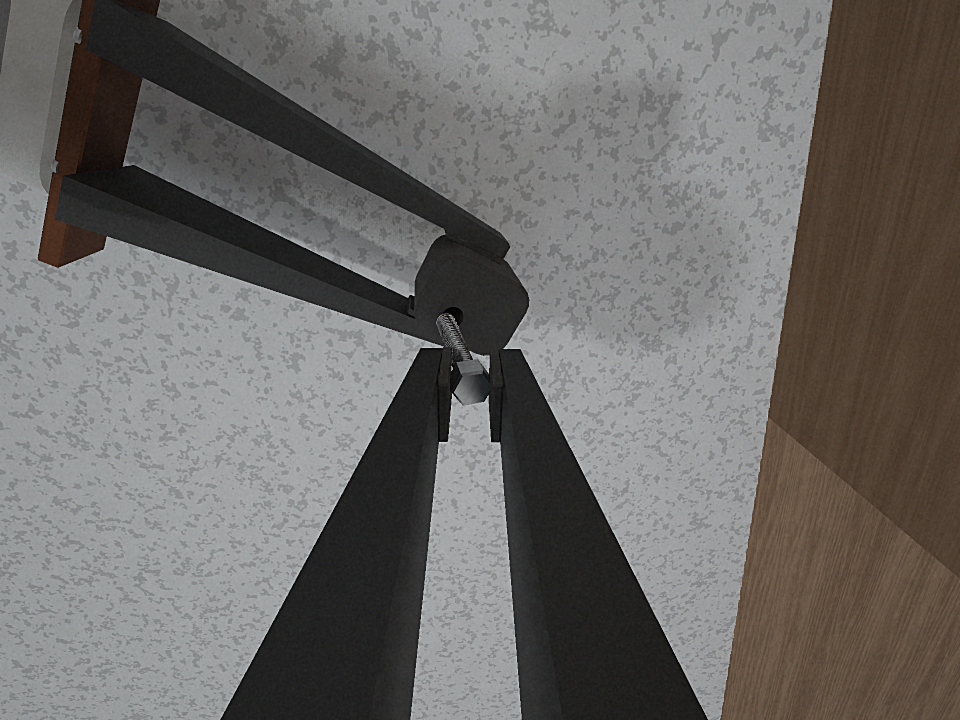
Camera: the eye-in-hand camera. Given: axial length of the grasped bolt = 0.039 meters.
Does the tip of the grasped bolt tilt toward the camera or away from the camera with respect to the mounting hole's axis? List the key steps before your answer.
Tip at (445, 321)
30 mm back along its center line: (465, 370)
If it were straight, that would be at (451, 365)
The difference has a component of 6.7 px away from the camera
At about 3.46 px/mm, that's 6.7 / 3.46 = 1.9 mm
Its rear end leans asin(1.9 / 30) = 4° that way, so its tip points toward the camera
Final answer: Toward
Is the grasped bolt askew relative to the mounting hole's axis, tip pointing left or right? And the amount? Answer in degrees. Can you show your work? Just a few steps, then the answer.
Tip at (445, 321)
30 mm back along its center line: (465, 370)
If it were straight, that would be at (451, 365)
The difference has a component of 12.7 px right
At about 3.93 px/mm, that's 12.7 / 3.93 = 3.2 mm
Its rear end leans asin(3.2 / 30) = 6° that way, so its tip points left
Final answer: 6° left
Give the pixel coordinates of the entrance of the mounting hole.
(453, 317)
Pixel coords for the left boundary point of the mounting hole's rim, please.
(442, 318)
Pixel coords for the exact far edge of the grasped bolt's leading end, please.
(446, 329)
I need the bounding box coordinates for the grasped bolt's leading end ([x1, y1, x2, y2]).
[436, 312, 454, 329]
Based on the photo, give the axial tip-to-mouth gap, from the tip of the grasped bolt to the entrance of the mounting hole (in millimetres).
2.8
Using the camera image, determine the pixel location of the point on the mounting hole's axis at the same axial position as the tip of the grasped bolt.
(453, 320)
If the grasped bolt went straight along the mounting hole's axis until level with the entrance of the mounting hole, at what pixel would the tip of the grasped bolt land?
(445, 318)
